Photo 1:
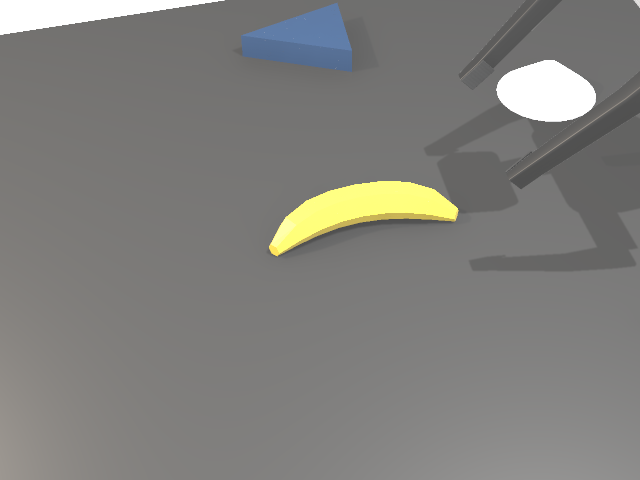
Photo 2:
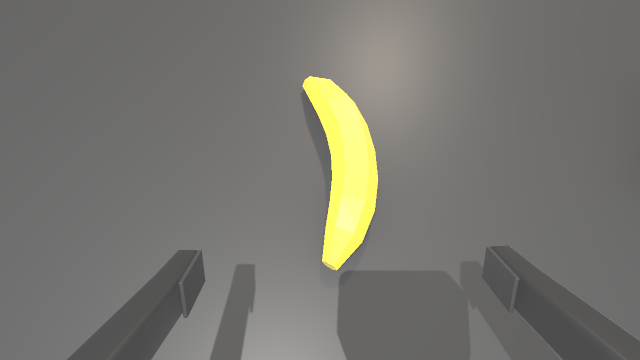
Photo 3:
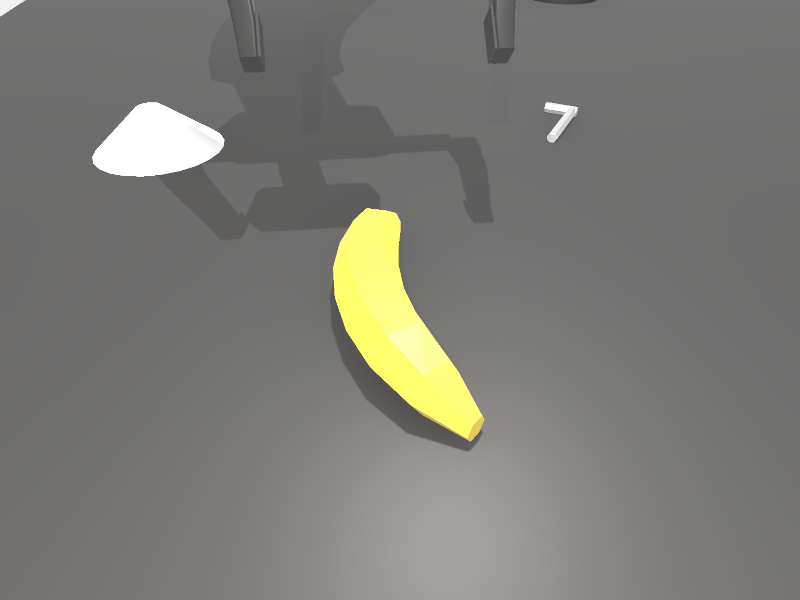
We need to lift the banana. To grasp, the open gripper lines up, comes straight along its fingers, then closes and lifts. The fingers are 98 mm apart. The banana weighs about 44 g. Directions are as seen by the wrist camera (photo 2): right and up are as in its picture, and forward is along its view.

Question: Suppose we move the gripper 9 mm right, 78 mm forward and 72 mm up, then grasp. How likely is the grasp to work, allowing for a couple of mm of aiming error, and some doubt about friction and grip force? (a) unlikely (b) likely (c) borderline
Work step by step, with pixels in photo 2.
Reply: Open fingertips: (263, 103) and (438, 102)
Their height above the table: 36 mm
Way in: clear.
Between the pads: nothing. They close 12 mm to the side of it.
Answer: a
